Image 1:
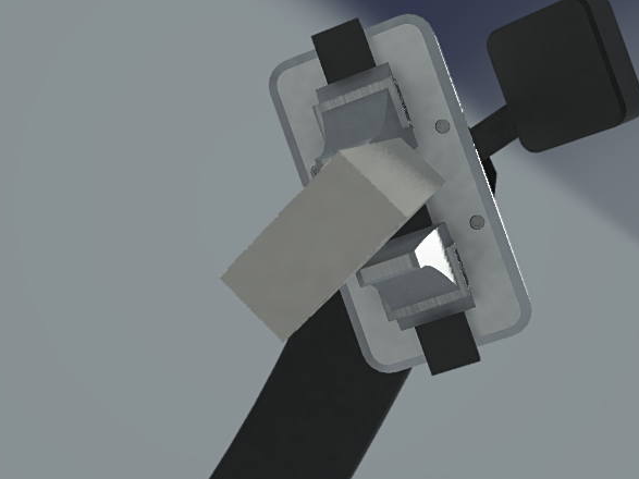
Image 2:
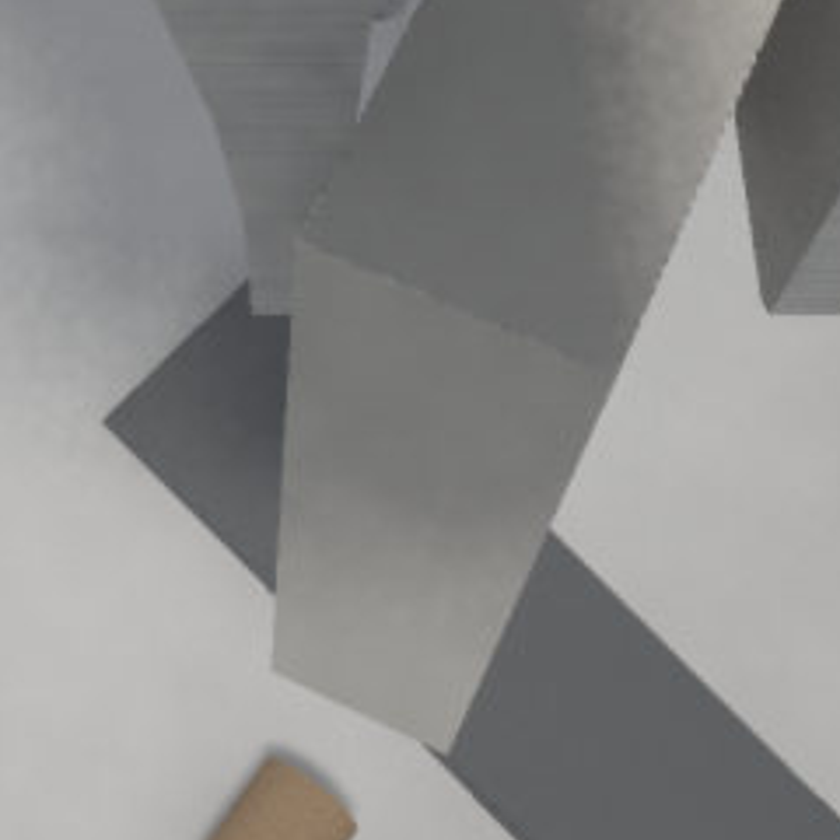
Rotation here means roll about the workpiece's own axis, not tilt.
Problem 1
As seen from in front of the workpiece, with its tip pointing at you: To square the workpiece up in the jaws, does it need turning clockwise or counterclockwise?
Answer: clockwise
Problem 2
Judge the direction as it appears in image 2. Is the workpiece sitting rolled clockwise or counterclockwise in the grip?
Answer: clockwise
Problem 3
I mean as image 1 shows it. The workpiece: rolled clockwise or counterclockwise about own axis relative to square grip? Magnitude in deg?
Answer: counterclockwise, 26 degrees
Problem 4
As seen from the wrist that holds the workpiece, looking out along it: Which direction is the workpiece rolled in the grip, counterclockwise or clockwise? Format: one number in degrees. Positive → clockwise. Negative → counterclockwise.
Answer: 26
